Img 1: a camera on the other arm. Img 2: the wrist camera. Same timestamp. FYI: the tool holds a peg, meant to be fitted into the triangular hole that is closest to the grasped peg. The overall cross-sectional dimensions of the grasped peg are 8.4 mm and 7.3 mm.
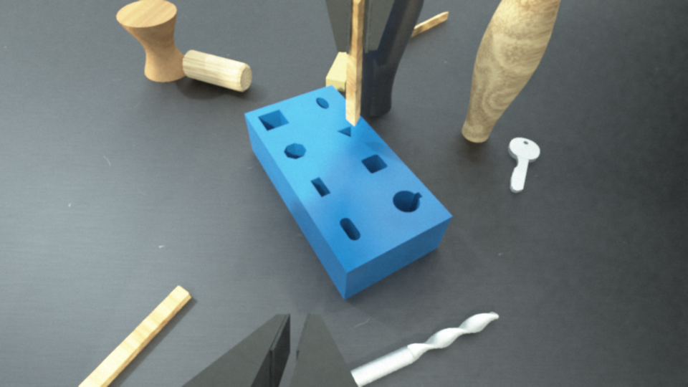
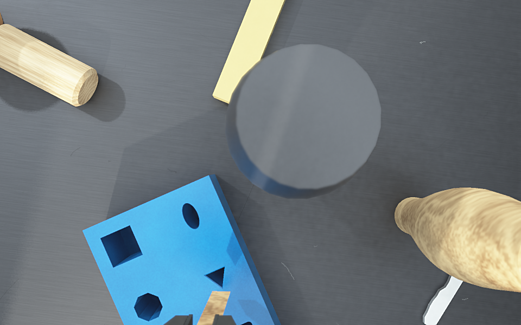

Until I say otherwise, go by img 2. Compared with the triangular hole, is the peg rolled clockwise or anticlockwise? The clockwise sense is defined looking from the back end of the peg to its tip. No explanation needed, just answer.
clockwise

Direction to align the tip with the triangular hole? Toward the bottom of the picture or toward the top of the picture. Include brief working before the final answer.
Tip at (221, 296), triangular hole at (217, 276)
Gap along the axis ≈ 13.5 mm
Pushed straight in, it lands at (223, 288)
Its miss has a component of 12.1 px toward the bottom of the picture
Scale that way ≈ 2.05 px/mm
Offset = 12.1 / 2.05 = 5.9 mm
=> up

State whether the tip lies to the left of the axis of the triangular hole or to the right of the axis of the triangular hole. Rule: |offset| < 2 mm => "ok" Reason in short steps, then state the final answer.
Tip at (221, 296), triangular hole at (217, 276)
Gap along the axis ≈ 13.5 mm
Pushed straight in, it lands at (223, 288)
Its miss has a component of 6.0 px to the right
Scale that way ≈ 2.05 px/mm
Offset = 6.0 / 2.05 = 2.9 mm
=> right

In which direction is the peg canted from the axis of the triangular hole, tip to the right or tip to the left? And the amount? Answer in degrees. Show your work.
Tip at (221, 296)
30 mm back along its center line: (212, 319)
If it were straight, that would be at (215, 318)
The difference has a component of 3.1 px to the left
At about 2.55 px/mm, that's 3.1 / 2.55 = 1.2 mm
Its back end leans asin(1.2 / 30) = 2° that way, so its tip points to the right
=> right, 2°
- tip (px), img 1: (353, 120)
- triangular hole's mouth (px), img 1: (346, 131)
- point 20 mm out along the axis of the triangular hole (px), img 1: (347, 106)
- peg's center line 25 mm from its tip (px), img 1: (354, 86)
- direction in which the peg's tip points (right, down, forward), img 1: [0.00, 0.59, 0.81]
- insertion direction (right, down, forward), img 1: [-0.03, 0.61, 0.79]
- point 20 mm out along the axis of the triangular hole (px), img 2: (213, 287)
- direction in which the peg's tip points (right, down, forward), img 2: [0.03, -0.02, 1.00]
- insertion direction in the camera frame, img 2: [-0.01, 0.00, 1.00]
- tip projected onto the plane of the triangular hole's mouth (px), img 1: (352, 137)

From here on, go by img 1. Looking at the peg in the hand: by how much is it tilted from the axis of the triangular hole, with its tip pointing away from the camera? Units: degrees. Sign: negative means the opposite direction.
1
